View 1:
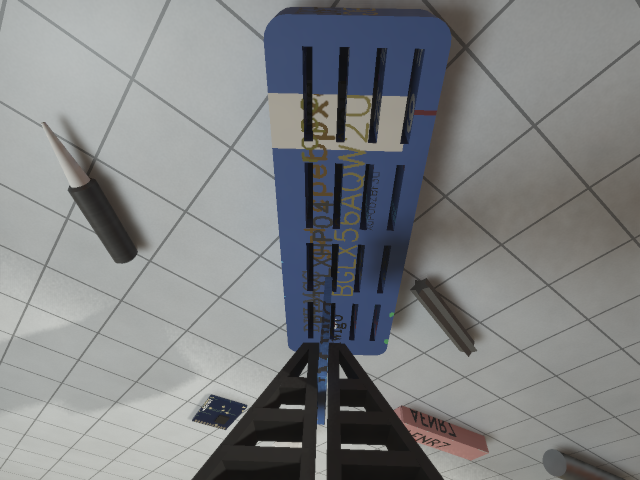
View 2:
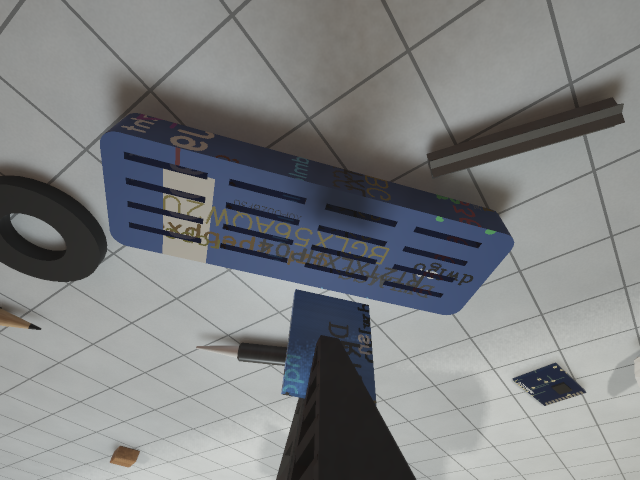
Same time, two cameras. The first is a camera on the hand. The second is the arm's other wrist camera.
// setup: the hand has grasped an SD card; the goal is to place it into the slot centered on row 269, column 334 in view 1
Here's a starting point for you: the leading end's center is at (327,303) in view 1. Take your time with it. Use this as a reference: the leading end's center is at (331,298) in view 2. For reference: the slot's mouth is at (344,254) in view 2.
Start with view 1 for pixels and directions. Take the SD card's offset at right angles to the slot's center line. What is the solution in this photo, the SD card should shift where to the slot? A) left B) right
B
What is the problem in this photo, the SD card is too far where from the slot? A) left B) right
A
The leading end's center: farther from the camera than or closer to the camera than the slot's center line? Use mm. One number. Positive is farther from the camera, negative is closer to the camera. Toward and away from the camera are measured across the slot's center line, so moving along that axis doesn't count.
-3.8
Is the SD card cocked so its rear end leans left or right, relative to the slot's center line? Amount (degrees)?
left, 1 deg
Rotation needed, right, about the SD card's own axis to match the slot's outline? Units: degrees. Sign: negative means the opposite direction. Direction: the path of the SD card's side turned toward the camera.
0
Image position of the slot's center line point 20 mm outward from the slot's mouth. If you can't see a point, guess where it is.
(333,312)
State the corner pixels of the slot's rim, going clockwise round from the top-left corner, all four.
(332,243), (339,243), (336,291), (330,291)
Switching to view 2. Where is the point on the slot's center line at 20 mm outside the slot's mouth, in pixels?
(345,298)
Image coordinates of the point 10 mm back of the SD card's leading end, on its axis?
(331,325)
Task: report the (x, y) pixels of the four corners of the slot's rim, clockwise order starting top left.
(312,244), (377,259), (375,264), (310,249)
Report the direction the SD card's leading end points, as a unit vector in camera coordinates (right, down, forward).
[0.04, -0.64, 0.77]
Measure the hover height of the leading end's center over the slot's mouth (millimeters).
19.6 mm
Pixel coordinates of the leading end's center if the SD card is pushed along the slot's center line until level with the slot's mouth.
(332,256)
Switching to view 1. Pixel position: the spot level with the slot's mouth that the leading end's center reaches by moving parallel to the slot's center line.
(329,261)
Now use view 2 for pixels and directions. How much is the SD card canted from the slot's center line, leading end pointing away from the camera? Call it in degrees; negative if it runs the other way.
-1
